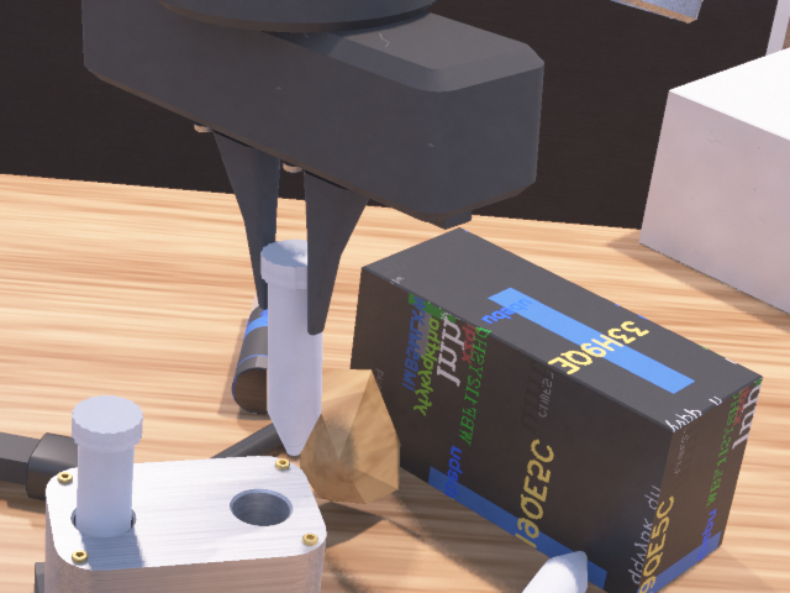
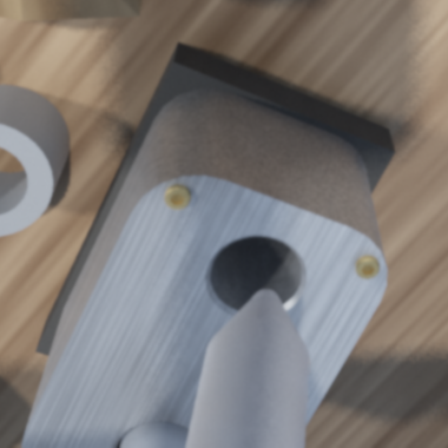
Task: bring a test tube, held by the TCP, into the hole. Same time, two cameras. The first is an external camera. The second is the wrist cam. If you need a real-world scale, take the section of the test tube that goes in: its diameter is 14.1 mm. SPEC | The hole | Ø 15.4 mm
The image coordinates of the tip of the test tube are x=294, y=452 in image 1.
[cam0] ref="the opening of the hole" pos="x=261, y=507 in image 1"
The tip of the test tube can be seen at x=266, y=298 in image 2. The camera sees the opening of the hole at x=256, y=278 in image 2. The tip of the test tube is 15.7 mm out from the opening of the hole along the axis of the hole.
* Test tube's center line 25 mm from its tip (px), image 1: x=295, y=367
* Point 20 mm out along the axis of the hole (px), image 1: x=267, y=444
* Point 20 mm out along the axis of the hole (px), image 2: x=255, y=364
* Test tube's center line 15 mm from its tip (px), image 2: x=255, y=374
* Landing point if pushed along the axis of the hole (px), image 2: x=266, y=237
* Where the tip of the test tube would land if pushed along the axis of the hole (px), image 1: x=289, y=500
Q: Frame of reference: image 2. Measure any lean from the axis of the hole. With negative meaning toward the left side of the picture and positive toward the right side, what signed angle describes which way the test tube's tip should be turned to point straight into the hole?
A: -6°
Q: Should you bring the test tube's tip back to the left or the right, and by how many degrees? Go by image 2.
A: The left, 6°
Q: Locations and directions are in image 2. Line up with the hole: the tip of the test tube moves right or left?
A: Left
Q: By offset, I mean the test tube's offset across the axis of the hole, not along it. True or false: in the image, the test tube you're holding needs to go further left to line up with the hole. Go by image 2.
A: True
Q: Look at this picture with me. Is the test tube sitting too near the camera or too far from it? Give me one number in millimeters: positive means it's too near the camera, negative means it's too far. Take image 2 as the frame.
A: +8 mm
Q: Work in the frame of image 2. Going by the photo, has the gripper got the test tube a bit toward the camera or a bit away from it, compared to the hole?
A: A bit toward the camera, 8 mm.
